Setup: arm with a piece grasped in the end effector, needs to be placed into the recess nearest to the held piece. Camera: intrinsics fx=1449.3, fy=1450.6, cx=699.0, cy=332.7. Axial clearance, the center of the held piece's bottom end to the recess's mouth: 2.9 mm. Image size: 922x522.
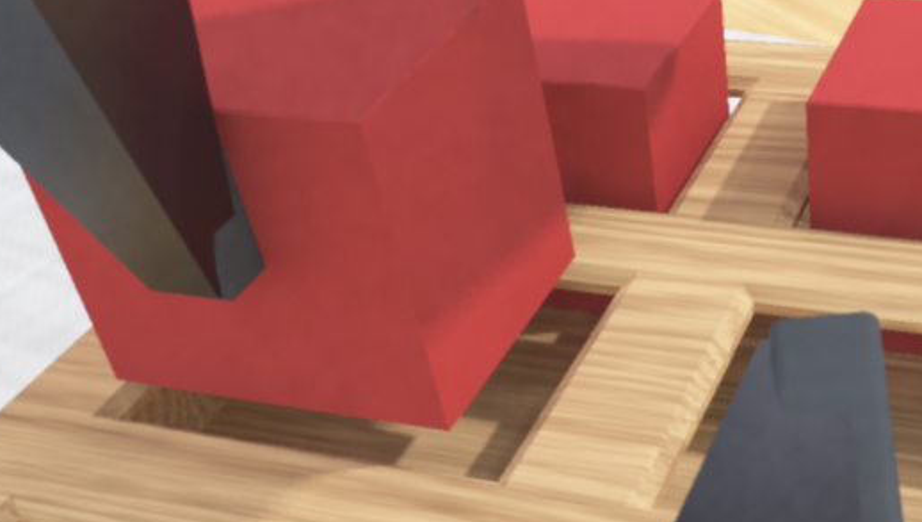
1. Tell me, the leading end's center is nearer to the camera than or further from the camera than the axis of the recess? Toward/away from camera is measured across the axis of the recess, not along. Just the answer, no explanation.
further

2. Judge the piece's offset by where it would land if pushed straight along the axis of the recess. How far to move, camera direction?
2 mm toward the camera.

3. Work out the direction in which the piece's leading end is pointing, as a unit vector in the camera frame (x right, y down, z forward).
[0.12, 0.80, 0.59]

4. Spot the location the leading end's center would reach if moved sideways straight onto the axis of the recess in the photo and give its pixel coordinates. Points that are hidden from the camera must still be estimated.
[373, 320]

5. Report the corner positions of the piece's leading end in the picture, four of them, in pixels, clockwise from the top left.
[117, 381], [276, 226], [576, 258], [450, 434]

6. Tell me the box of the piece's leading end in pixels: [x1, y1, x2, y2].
[117, 226, 576, 434]

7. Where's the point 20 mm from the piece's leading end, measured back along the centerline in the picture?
[308, 178]

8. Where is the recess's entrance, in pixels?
[378, 339]

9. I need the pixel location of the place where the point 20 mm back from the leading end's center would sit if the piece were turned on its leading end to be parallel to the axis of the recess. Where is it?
[316, 176]

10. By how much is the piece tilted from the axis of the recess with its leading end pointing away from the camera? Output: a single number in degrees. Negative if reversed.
0

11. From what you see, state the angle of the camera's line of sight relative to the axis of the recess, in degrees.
56

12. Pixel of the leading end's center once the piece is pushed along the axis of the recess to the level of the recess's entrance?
[358, 337]

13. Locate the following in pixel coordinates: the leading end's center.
[353, 318]

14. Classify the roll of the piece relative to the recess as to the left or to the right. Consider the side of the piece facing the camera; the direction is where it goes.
left

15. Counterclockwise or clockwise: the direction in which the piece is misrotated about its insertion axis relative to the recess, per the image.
clockwise
